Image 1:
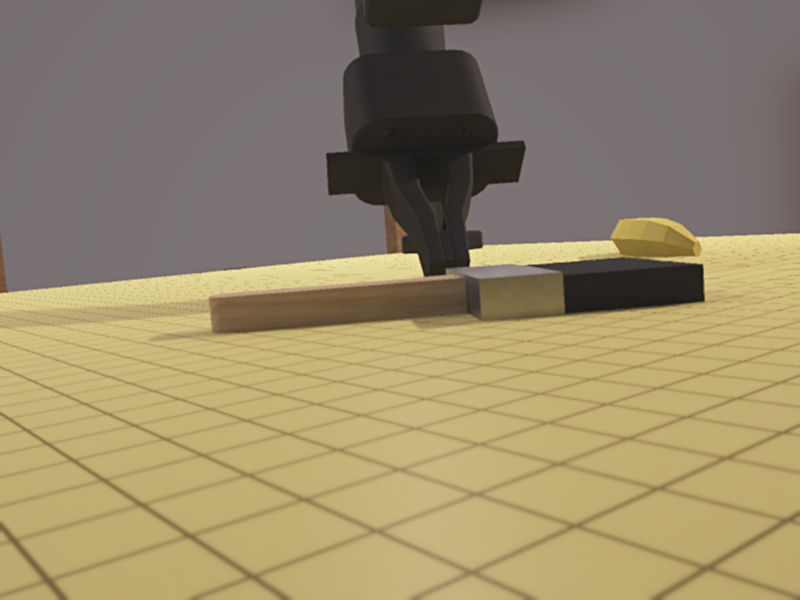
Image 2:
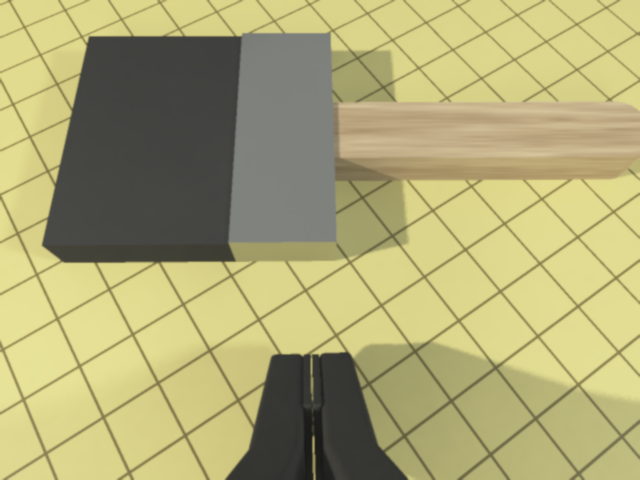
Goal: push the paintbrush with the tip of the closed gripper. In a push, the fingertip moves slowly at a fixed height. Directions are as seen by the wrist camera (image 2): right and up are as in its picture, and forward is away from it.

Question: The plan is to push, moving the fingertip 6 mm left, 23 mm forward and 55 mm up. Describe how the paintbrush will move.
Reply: It slides along with almost no turn.

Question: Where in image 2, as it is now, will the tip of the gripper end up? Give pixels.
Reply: (289, 162)
